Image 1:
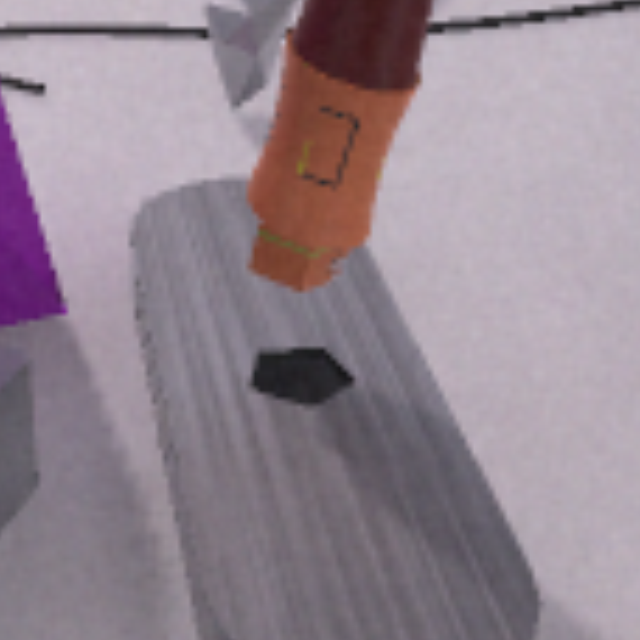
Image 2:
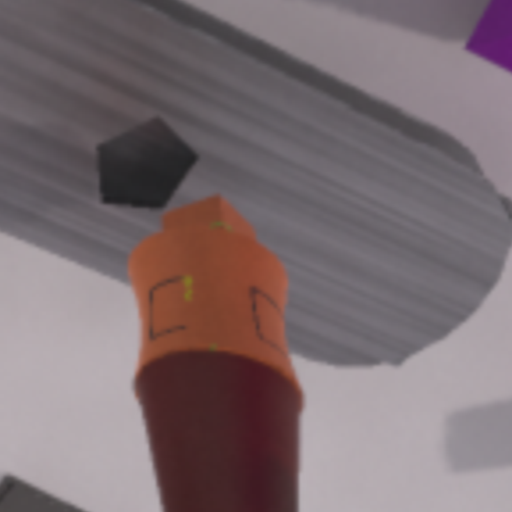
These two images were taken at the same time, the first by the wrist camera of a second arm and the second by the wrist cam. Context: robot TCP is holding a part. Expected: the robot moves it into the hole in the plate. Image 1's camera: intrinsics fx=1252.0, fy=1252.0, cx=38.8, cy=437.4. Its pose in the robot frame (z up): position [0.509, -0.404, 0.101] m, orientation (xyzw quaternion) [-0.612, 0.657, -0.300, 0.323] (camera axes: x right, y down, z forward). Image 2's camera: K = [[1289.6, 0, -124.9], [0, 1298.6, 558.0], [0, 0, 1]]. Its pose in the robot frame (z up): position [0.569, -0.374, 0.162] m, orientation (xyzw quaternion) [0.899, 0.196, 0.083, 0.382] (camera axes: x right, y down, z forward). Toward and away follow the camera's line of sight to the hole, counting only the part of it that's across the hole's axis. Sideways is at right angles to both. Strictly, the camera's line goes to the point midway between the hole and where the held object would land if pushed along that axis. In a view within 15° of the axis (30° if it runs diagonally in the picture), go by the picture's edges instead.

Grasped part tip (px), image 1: (289, 268)
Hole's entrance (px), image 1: (299, 374)
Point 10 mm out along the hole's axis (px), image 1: (305, 306)
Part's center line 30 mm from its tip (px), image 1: (361, 26)
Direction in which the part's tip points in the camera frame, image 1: [-0.14, 0.79, 0.59]
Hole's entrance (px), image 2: (143, 167)
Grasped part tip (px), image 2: (203, 229)
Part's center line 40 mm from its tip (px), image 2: (228, 491)
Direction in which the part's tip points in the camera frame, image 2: [0.07, -0.83, 0.55]
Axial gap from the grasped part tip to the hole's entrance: 12 mm
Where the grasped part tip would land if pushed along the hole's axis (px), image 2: (187, 180)
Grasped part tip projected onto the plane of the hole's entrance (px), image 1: (283, 347)
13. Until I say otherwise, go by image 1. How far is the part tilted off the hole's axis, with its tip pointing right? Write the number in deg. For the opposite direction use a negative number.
-11
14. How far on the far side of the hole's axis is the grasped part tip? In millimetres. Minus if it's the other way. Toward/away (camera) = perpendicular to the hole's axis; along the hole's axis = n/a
6
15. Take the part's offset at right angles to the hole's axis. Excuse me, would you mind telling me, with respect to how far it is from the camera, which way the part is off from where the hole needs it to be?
Too far from the camera
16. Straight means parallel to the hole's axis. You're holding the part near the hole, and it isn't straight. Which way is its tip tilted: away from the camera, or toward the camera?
toward
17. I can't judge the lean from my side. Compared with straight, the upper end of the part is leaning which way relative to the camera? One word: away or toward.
away
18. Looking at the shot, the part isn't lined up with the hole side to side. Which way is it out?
Left
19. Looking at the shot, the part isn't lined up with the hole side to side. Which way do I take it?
Right
